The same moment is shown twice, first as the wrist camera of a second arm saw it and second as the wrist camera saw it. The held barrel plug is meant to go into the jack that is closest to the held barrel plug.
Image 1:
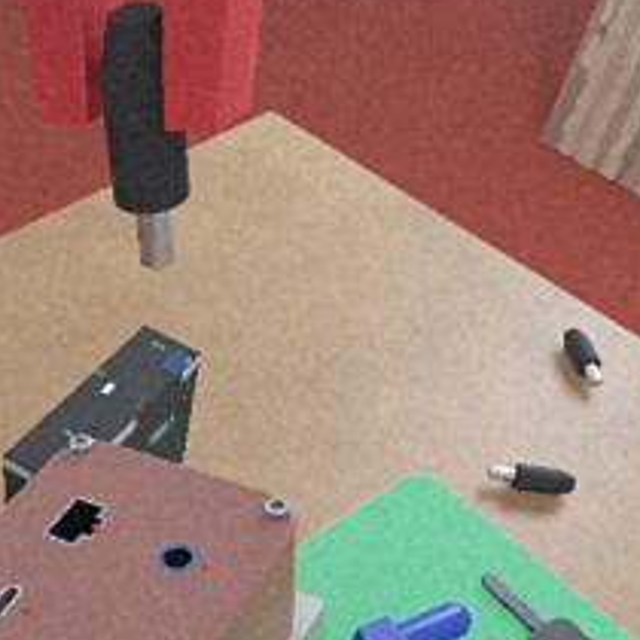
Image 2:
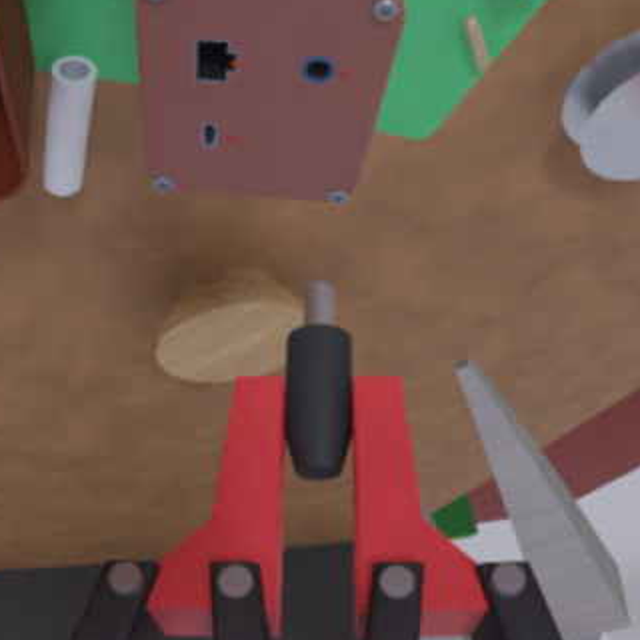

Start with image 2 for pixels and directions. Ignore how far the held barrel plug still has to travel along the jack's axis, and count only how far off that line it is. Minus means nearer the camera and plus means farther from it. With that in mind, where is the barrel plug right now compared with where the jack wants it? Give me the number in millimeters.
-2 mm
